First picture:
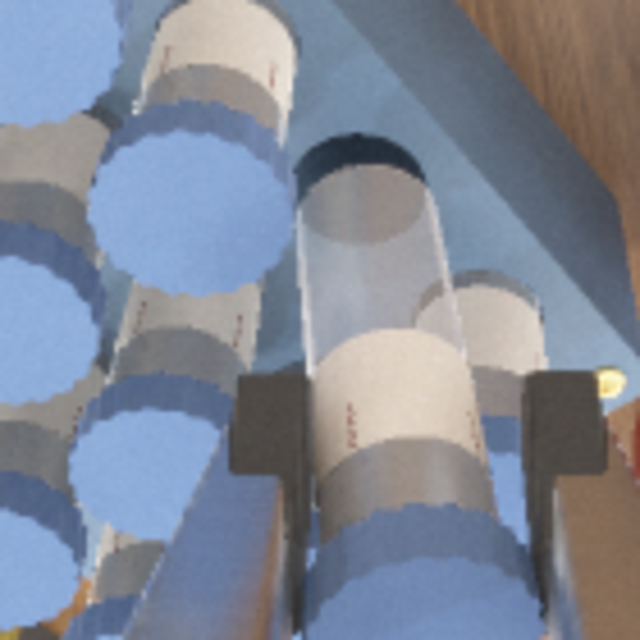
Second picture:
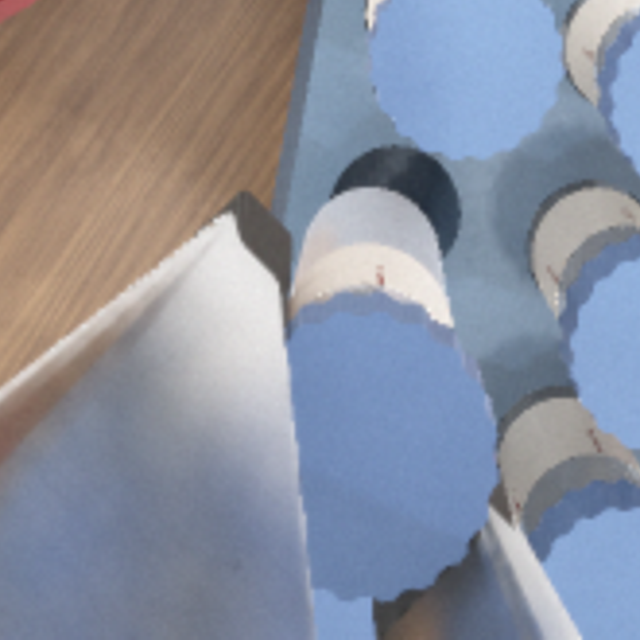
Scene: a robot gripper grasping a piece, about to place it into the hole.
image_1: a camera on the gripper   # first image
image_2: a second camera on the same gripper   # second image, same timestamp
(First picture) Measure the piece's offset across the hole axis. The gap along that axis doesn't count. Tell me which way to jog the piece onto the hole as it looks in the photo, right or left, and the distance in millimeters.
Left, 1.1 millimeters
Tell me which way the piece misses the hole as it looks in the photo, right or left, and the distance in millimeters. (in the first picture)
Right, 1.1 millimeters
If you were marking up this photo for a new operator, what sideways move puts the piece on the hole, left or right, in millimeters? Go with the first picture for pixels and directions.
Left, 1.1 mm
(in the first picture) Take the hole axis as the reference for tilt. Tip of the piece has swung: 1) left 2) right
1
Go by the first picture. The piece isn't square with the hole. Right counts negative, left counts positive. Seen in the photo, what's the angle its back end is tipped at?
-7°
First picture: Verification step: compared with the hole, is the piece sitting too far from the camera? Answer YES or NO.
NO
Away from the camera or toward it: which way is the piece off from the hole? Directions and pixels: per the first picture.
toward
